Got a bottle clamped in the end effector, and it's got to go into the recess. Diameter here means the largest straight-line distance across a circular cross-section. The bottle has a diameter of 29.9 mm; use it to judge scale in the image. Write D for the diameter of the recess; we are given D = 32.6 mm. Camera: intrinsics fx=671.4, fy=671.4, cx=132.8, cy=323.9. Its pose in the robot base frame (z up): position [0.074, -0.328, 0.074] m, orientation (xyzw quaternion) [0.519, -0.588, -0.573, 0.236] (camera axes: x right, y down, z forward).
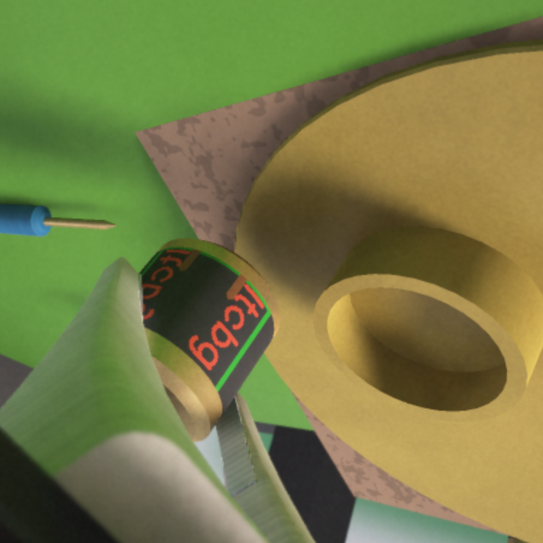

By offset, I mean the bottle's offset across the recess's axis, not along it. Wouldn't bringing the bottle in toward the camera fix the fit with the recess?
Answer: Yes
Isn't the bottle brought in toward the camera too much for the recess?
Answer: No
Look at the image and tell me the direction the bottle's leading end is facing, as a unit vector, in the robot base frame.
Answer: [-0.35, -0.17, -0.92]
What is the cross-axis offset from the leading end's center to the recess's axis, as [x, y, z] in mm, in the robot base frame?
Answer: [-0.7, -38.6, 7.2]
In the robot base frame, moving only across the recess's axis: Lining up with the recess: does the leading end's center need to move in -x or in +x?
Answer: -x
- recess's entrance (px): [410, 352]
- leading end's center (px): [220, 287]
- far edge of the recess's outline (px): [375, 388]
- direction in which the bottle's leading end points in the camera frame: [0.56, -0.70, 0.45]
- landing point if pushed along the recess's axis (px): [224, 280]
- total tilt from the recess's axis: 0 degrees
